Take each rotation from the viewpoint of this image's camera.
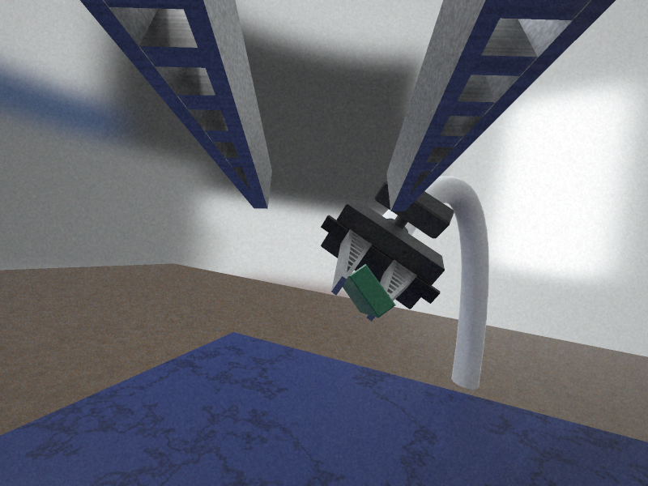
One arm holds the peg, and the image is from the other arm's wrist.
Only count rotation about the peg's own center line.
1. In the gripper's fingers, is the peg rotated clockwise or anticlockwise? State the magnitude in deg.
Clockwise, 19.4°

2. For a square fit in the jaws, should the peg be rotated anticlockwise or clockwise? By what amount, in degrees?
Anticlockwise, 19.4°
